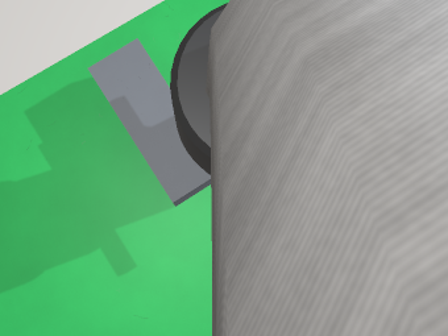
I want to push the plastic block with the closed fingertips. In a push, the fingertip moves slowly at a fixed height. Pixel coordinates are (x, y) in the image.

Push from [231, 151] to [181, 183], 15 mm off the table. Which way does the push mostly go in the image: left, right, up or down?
left

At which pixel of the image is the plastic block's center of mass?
[157, 126]

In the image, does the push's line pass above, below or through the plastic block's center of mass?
Below it

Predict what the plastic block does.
It slides, and turns clockwise by about 25° (seen from above).
